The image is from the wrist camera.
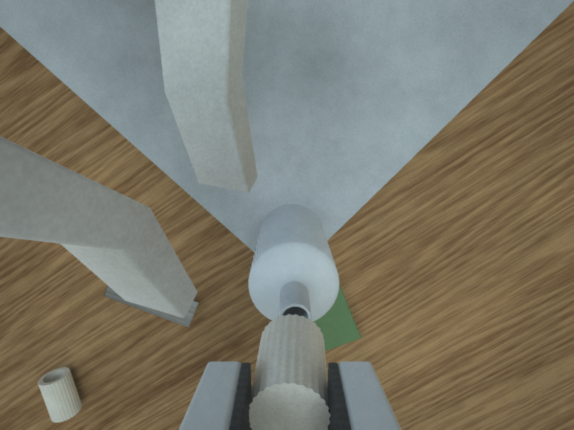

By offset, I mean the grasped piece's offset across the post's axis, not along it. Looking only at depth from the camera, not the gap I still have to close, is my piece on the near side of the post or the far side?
It's on the near side.
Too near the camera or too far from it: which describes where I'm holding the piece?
Too near the camera.
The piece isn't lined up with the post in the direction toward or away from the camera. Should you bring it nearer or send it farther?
Farther
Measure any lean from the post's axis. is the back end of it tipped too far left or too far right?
left
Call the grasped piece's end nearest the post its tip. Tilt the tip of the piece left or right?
Left
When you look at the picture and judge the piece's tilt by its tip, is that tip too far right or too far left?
The tip is too far right.
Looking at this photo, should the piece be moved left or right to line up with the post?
It should be moved right.
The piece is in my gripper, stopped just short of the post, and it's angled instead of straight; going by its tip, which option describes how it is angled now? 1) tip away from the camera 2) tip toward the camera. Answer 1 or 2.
2
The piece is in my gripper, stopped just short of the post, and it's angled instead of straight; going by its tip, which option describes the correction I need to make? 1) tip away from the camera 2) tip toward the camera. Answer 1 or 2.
1
